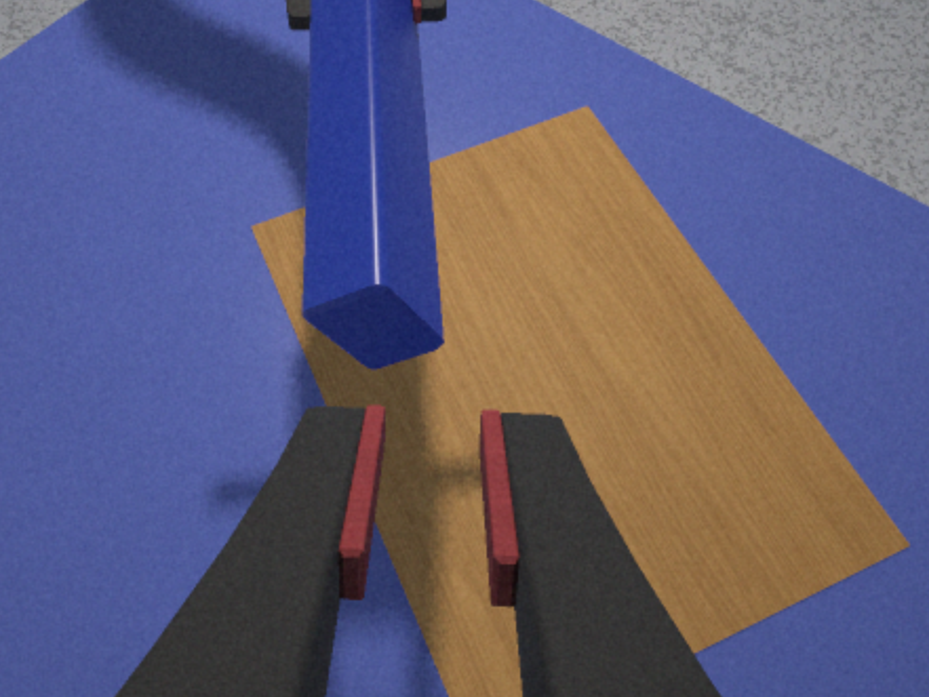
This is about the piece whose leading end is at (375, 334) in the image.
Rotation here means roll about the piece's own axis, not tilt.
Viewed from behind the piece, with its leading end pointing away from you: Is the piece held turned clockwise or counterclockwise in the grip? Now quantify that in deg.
Clockwise, 28 deg
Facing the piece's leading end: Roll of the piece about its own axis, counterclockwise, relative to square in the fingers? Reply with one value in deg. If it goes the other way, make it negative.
28
